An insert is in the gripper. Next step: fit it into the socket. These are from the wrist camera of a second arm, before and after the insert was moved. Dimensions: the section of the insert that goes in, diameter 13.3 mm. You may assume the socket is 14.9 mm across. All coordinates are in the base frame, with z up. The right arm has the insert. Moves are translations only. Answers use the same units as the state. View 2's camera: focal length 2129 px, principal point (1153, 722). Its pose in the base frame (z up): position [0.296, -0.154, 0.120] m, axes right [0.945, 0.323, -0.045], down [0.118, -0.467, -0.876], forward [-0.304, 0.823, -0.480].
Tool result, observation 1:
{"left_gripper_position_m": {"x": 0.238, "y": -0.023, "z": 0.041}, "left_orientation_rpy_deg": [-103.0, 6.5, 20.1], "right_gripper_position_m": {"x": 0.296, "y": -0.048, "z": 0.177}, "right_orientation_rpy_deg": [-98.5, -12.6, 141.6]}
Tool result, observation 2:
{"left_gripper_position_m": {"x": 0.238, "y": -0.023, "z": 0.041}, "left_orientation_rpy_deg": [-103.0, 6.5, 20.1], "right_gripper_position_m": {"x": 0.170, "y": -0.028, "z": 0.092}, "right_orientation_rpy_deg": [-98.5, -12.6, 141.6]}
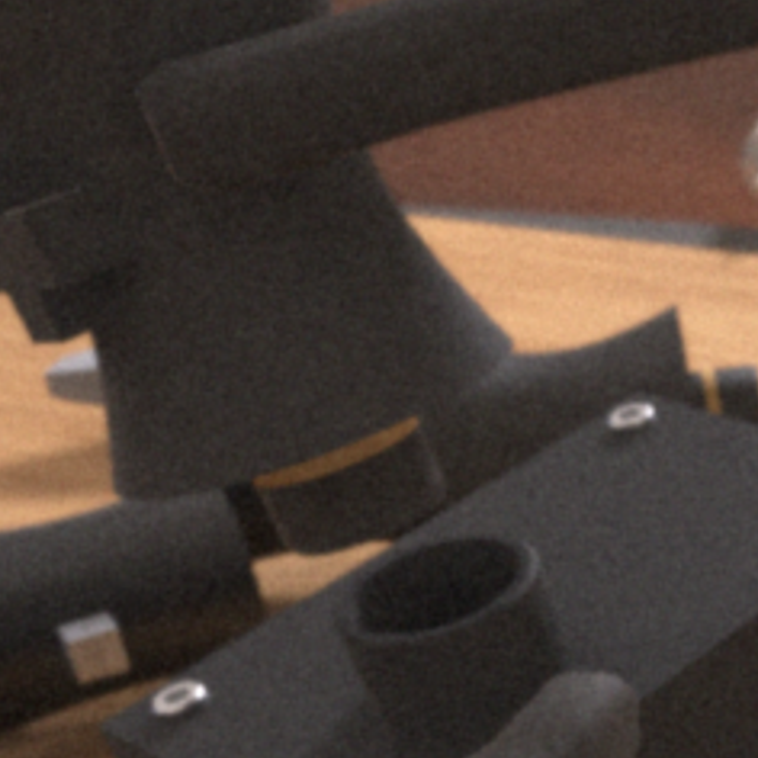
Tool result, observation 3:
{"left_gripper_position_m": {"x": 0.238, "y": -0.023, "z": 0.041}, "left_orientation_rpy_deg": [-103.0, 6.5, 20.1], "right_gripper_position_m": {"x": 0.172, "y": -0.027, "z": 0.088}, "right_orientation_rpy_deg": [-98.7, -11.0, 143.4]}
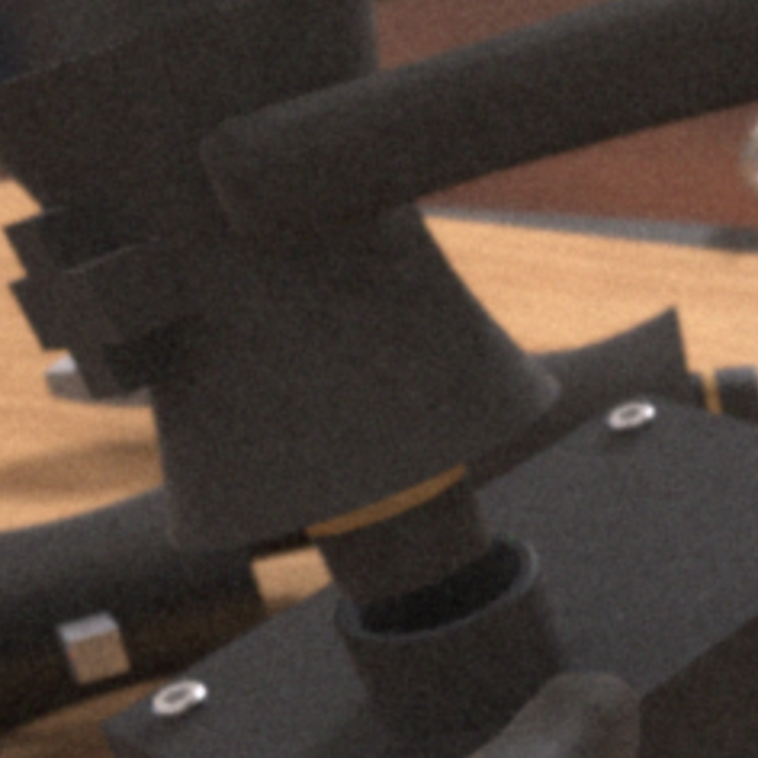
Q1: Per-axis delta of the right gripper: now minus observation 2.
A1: {"x": 0.002, "y": 0.001, "z": -0.004}
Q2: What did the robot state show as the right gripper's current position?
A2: {"x": 0.172, "y": -0.027, "z": 0.088}
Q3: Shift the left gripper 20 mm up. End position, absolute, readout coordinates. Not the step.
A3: {"x": 0.238, "y": -0.023, "z": 0.061}
